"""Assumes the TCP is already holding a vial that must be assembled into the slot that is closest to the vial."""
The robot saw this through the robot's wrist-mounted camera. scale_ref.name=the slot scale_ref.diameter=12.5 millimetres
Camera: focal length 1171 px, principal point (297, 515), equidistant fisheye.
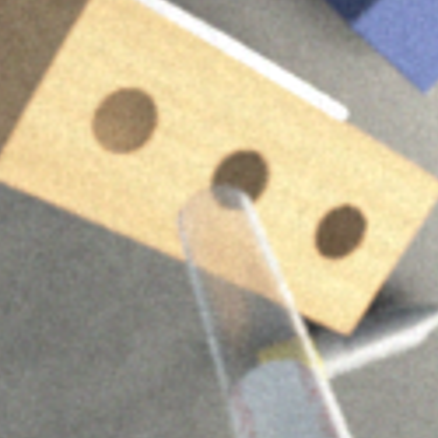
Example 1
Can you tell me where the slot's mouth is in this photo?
(125, 121)
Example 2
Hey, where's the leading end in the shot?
(214, 217)
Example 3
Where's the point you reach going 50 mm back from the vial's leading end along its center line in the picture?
(281, 409)
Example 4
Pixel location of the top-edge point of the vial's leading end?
(213, 186)
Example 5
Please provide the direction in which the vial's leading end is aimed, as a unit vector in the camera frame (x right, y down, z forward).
[-0.21, -0.64, 0.74]
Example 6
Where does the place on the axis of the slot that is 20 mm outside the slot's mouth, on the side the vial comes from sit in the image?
(169, 158)
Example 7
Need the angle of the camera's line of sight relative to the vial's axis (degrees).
27 degrees
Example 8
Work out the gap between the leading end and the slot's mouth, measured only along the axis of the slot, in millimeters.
37.5 mm
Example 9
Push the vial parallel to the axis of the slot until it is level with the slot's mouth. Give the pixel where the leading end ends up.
(125, 138)
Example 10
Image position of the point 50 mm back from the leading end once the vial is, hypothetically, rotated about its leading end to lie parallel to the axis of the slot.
(393, 382)
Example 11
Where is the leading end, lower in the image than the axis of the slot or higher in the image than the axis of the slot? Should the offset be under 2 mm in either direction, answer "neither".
Lower
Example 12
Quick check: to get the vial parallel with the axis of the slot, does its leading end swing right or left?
Left
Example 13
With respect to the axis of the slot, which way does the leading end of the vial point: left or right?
Right
